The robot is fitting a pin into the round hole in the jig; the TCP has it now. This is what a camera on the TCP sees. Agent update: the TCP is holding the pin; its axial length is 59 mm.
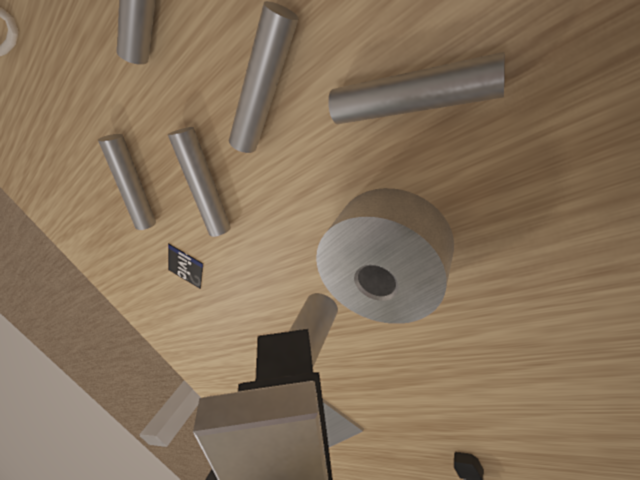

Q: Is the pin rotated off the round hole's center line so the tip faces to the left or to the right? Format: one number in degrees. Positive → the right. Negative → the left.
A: -3
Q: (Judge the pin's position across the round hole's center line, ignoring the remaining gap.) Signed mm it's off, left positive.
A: 15.4 mm
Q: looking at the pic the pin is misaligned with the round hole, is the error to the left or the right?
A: to the left
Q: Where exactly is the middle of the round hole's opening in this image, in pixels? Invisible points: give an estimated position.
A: [375, 283]
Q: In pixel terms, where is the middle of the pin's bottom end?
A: [322, 305]
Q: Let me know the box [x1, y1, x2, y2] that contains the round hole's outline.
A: [357, 267, 395, 298]
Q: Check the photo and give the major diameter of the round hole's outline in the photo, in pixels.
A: 40 px
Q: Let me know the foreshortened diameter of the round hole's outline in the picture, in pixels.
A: 29 px
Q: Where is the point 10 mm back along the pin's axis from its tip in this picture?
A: [313, 324]
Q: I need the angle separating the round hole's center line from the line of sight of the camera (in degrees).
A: 43 degrees
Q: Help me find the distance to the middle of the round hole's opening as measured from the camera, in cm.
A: 15.8 cm
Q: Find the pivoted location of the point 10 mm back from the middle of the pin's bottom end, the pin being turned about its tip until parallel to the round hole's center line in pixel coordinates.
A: [311, 323]
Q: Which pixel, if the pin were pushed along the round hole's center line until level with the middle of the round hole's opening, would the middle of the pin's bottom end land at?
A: [343, 270]
